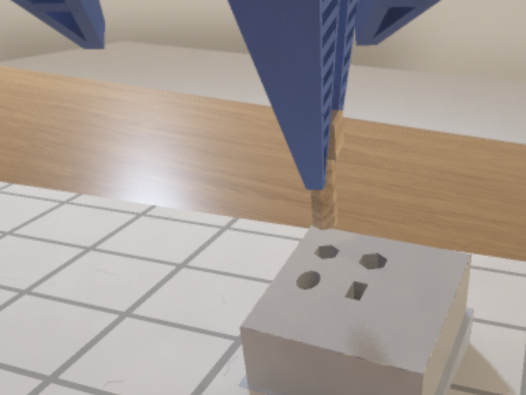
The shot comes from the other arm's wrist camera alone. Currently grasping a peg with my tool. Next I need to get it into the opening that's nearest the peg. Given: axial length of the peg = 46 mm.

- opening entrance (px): (326, 251)
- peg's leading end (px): (325, 223)
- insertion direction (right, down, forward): [0.12, 0.80, 0.59]
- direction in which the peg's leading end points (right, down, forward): [0.12, 0.84, 0.53]
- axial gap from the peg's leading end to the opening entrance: 14 mm
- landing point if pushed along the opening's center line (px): (326, 252)
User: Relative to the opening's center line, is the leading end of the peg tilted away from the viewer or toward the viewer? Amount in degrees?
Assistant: toward, 3.7°
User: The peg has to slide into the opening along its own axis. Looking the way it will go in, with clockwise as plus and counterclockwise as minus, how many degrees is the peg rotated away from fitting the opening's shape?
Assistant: -8.4°
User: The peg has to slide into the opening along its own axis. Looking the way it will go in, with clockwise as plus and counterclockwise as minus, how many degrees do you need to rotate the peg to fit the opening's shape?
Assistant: +8.4°
